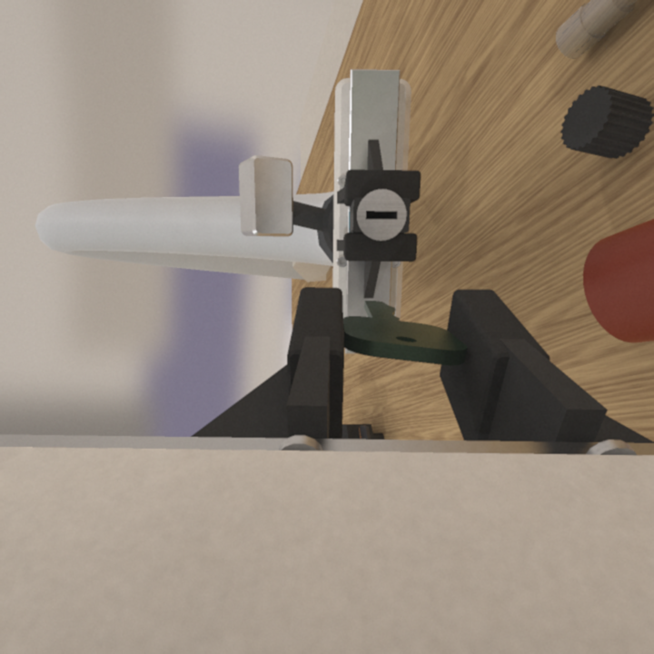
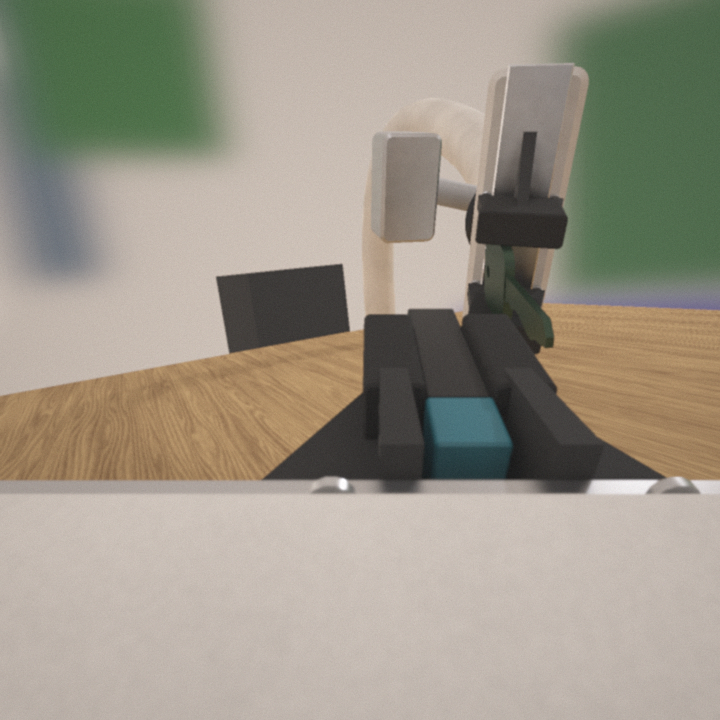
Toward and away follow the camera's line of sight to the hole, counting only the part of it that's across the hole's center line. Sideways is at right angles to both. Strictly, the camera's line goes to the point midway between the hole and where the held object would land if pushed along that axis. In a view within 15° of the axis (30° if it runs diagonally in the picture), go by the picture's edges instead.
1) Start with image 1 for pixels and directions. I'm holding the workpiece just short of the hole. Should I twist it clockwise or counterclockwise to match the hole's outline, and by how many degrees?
Counterclockwise, 6 degrees.

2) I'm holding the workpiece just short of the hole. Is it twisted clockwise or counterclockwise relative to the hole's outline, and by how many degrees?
Clockwise, 6 degrees.

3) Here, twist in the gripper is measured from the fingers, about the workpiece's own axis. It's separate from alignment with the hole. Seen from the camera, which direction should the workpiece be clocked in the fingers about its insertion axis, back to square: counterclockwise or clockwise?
counterclockwise

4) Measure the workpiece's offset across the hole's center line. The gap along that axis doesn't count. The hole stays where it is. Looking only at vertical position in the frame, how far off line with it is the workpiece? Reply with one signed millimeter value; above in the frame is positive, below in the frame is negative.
-27.0 mm

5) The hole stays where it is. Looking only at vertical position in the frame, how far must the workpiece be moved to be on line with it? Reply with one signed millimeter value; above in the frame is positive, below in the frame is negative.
+27.0 mm

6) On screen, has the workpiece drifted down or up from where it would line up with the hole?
Down
